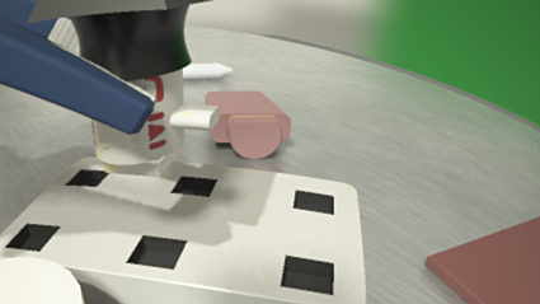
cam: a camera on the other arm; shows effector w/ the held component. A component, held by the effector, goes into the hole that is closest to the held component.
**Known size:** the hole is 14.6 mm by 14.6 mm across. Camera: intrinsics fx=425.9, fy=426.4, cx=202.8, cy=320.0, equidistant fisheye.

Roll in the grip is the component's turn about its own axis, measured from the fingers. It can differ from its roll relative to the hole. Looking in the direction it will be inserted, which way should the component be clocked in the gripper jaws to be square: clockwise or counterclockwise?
Counterclockwise

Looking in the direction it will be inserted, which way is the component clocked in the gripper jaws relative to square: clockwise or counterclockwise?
Clockwise

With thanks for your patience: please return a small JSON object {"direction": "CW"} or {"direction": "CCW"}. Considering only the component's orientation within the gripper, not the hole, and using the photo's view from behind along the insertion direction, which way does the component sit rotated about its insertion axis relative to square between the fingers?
{"direction": "CW"}

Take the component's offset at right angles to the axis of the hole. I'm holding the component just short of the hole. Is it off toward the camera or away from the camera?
It's off toward the camera.

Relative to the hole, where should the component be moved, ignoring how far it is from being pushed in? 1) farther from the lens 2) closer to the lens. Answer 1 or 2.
1

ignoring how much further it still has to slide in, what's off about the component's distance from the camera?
it's too close

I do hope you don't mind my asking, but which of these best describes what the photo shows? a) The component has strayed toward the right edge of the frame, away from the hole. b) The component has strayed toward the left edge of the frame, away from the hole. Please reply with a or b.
b
